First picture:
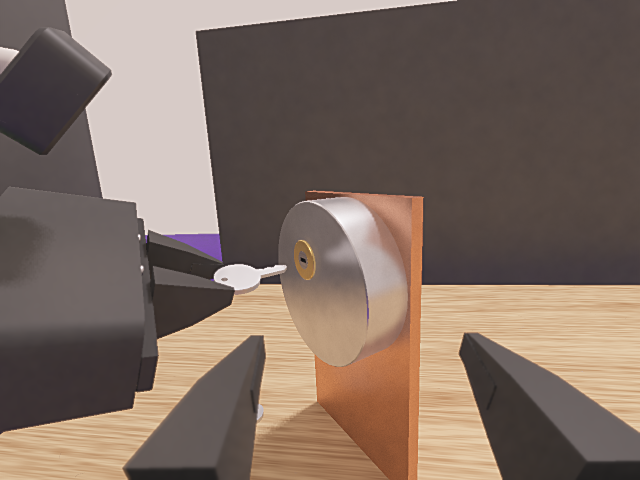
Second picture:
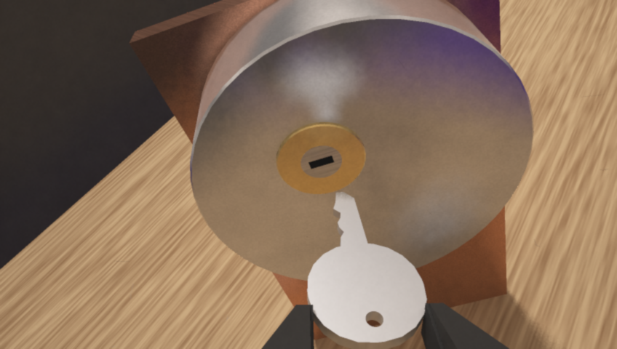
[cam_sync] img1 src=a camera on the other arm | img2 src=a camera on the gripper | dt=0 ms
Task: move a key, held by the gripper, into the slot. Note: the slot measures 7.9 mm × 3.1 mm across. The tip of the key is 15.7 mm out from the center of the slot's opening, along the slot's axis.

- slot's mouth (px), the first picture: [303, 260]
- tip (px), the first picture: [285, 267]
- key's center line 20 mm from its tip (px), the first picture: [258, 273]
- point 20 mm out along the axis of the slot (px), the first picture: [277, 265]
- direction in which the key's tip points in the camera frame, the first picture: [0.82, -0.16, 0.55]
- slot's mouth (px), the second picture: [321, 162]
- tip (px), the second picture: [339, 195]
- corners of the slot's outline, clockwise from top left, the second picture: [308, 162], [331, 155], [334, 162], [311, 169]
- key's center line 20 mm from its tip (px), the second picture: [353, 246]
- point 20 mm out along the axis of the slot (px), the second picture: [328, 205]
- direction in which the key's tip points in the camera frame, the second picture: [-0.13, -0.64, 0.76]
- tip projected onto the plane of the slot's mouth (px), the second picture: [332, 162]
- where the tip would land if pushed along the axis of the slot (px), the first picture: [305, 262]
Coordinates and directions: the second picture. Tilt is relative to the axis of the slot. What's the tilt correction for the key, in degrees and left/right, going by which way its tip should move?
3° right
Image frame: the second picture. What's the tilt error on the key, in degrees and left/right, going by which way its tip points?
3° left
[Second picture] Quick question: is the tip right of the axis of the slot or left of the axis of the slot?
right
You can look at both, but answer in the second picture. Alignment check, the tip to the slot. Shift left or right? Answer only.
left
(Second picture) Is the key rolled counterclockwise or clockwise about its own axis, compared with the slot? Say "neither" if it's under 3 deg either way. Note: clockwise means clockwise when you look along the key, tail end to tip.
clockwise
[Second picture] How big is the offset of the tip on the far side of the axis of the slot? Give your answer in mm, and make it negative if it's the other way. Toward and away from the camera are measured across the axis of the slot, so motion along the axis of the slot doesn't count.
1
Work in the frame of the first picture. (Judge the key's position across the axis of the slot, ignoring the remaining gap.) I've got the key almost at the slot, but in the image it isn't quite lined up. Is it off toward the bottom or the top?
bottom
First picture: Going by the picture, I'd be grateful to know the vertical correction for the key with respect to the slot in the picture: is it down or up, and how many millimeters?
Up, 2 mm
